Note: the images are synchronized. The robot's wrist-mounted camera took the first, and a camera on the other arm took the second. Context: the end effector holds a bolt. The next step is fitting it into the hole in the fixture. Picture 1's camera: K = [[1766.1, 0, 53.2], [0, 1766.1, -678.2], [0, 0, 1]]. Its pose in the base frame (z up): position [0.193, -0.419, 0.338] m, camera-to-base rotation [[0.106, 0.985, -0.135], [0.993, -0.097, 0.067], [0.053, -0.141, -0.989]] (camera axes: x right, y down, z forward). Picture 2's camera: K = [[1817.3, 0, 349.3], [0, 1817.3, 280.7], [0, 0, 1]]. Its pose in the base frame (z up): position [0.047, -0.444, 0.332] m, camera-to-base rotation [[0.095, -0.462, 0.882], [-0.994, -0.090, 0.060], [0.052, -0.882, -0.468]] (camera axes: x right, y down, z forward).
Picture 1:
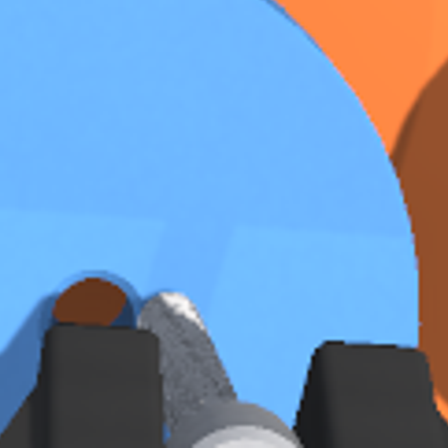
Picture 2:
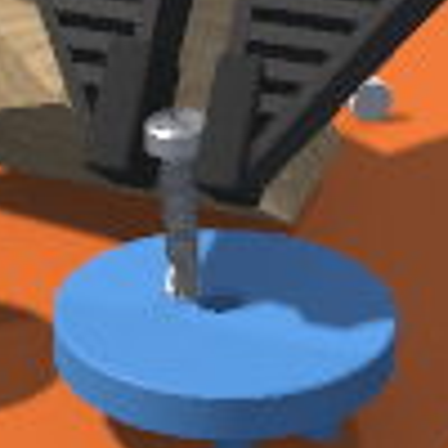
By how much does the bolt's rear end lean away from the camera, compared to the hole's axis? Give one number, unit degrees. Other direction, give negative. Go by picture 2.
-1
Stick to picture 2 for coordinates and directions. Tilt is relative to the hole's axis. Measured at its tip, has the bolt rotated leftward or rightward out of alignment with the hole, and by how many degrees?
Rightward, 2°
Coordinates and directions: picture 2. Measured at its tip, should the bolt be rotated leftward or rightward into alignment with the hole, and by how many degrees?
Leftward, 2°
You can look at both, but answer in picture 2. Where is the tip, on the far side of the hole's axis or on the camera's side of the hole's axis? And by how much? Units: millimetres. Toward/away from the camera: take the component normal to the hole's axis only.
far side, 1.1 mm
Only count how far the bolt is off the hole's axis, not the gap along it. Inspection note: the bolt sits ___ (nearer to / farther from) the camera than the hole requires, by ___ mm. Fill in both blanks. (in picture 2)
Farther from, 1.1 mm
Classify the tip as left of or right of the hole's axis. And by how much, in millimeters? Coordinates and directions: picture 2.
left, 4.2 mm
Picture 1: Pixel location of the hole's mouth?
[93, 328]
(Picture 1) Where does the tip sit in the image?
[169, 327]
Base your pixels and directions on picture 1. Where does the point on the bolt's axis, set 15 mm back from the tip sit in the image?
[215, 444]
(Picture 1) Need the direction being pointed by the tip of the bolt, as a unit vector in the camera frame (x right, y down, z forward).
[-0.09, 0.17, 0.98]
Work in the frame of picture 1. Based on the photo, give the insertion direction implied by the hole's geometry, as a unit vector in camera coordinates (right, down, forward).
[-0.05, 0.14, 0.99]
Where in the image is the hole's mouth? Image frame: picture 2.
[219, 299]
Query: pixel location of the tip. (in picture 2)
[184, 293]
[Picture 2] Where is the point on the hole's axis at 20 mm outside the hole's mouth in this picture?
[222, 146]
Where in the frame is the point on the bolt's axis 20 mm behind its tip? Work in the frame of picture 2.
[178, 141]
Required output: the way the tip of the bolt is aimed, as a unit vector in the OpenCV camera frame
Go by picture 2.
[-0.01, 0.87, 0.49]
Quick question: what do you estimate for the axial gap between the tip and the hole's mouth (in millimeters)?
0.2 mm
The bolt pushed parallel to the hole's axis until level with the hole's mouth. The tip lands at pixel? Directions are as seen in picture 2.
[184, 294]
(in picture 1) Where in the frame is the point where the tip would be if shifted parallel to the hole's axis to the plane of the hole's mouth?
[168, 325]
